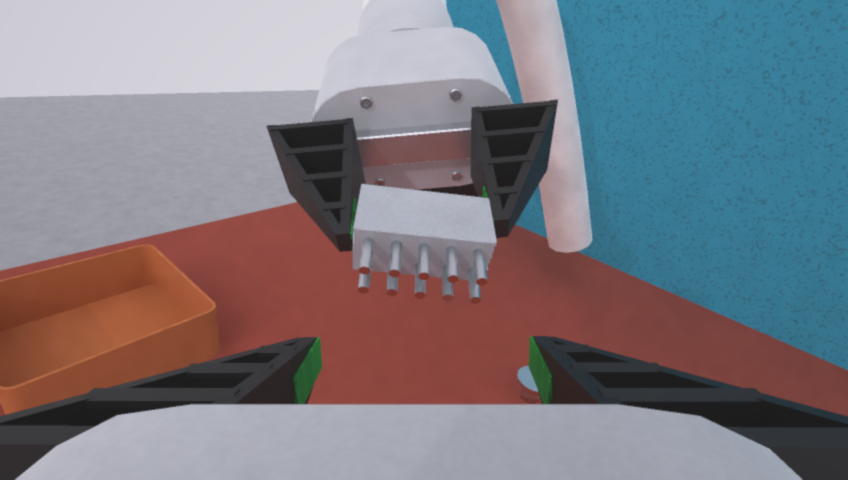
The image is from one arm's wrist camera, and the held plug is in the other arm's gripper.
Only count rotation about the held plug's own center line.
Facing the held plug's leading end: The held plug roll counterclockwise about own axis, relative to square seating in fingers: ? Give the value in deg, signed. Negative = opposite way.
-12
